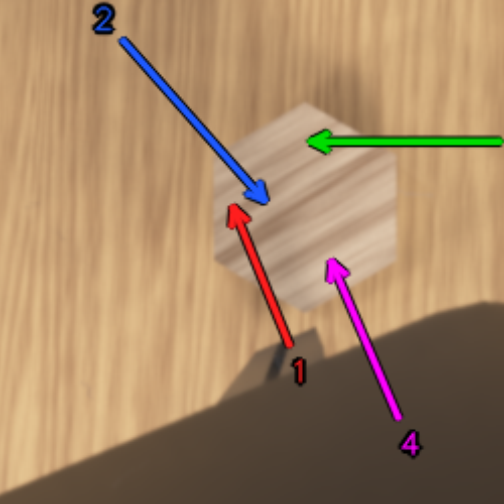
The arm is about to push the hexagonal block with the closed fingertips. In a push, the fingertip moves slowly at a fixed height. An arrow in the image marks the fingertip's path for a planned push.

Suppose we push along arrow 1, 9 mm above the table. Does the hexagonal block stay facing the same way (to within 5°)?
No
